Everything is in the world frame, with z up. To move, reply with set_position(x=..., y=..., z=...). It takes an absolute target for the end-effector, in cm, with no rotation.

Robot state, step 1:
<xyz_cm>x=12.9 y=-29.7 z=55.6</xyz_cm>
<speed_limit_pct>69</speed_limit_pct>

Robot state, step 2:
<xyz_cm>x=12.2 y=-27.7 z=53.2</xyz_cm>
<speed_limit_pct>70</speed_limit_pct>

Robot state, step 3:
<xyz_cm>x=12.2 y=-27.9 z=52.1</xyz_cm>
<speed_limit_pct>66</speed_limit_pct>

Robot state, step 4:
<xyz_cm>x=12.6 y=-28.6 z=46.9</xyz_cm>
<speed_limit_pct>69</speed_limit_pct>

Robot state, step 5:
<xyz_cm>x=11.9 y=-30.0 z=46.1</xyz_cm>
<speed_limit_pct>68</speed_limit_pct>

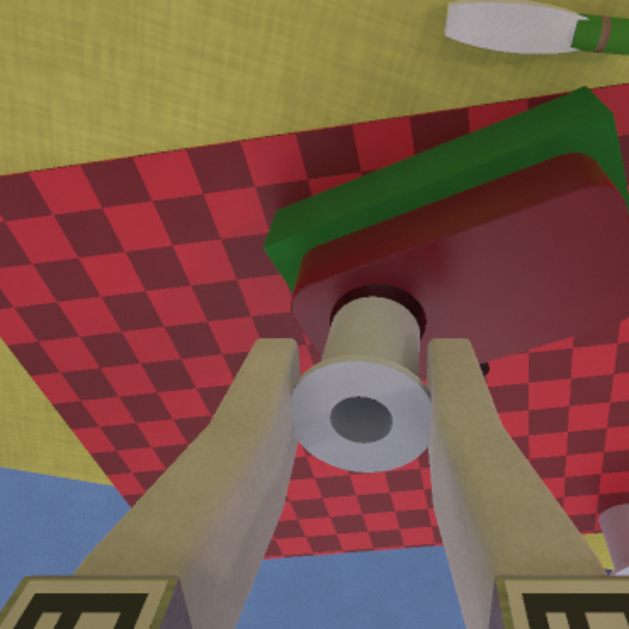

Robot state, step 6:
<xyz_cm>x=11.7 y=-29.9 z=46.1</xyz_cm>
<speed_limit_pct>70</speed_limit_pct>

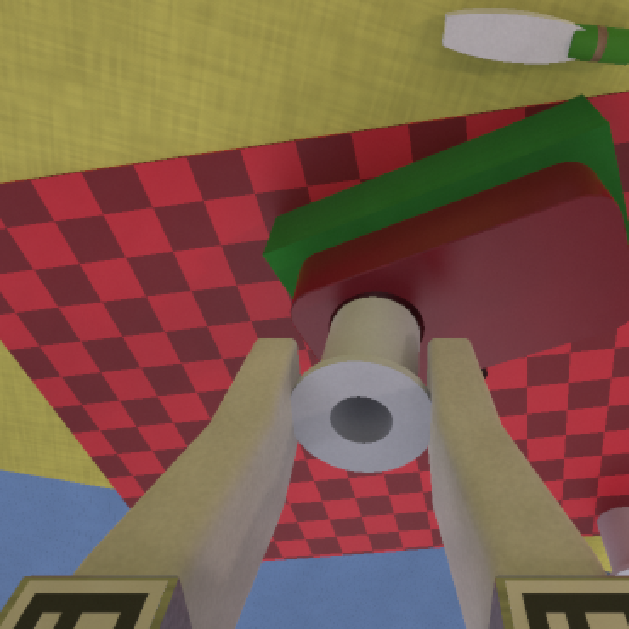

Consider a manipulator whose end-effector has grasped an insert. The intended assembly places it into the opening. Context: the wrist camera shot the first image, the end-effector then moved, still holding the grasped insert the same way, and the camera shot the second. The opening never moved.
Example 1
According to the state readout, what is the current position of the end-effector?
x=11.7 y=-29.9 z=46.1
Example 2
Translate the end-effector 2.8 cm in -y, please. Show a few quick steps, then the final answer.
Now at x=11.7 y=-29.9 z=46.1
Move by x=0.0 y=-2.8 z=0.0
x: 11.7 + 0.0 = 11.7
y: -29.9 - 2.8 = -32.7
z: 46.1 + 0.0 = 46.1
Answer: set_position(x=11.7, y=-32.7, z=46.1)
